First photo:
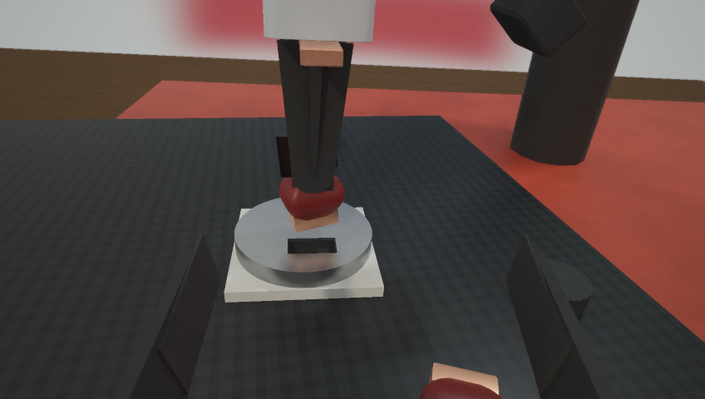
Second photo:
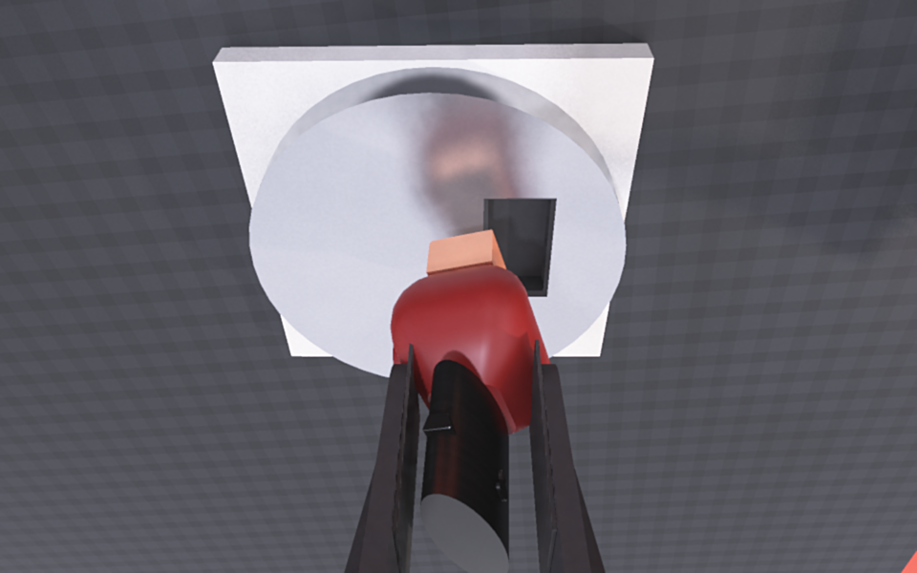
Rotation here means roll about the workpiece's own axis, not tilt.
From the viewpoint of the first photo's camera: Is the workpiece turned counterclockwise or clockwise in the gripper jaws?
Counterclockwise
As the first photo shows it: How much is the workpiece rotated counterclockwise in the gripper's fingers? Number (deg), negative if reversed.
+16
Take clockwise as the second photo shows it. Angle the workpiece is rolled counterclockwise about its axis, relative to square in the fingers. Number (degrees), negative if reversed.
+16
